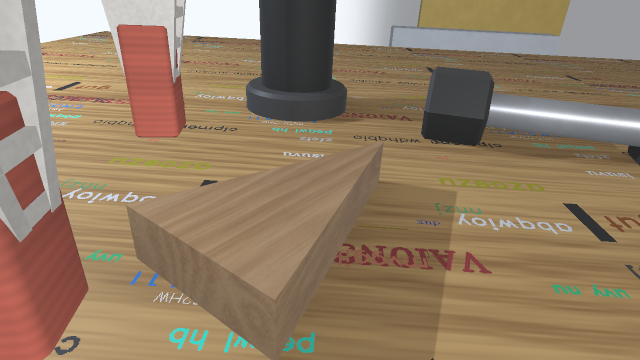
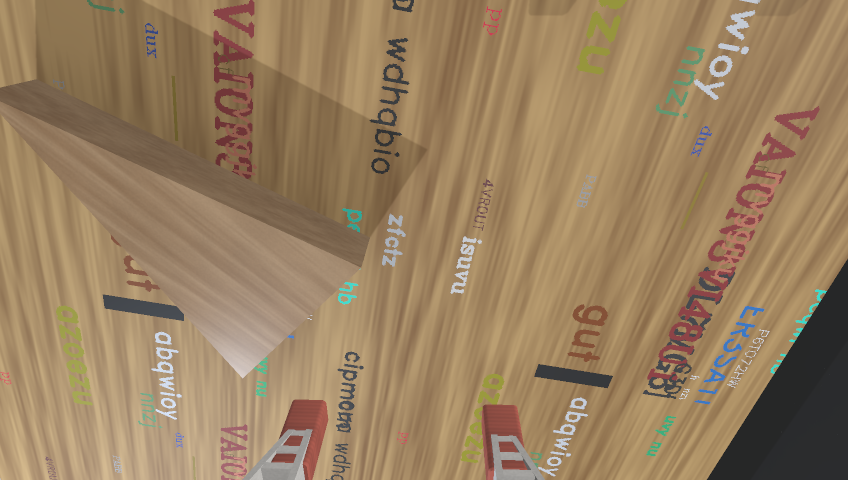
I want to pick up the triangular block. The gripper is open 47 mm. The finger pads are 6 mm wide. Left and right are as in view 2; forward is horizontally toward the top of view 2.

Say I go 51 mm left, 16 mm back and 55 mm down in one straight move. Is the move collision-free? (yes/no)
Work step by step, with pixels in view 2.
Path of the gripper's tip: (404, 412) to (293, 336)
Height above the table: 68 mm to 13 mm
After 61 mm, a finger hits the triangular block at (231, 355).
Answer: no
